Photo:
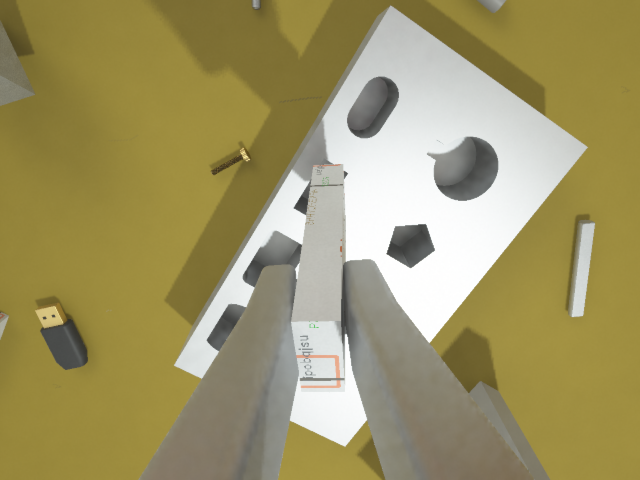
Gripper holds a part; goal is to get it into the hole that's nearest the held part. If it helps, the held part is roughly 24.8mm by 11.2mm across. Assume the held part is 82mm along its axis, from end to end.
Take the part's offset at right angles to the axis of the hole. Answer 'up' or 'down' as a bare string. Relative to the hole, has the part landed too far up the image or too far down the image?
up

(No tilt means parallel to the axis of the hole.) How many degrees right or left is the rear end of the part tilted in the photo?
4° left.

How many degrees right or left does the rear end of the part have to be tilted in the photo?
4° right.

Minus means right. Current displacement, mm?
-3.4 mm

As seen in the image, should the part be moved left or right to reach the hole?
Left

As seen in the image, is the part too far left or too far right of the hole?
Too far right

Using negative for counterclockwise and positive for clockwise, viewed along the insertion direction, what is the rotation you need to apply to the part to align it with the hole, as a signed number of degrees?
+36°

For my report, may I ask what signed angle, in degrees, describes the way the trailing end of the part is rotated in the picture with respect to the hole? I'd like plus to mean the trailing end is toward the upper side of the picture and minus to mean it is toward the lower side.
-14°

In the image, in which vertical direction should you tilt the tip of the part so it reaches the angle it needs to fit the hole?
Down
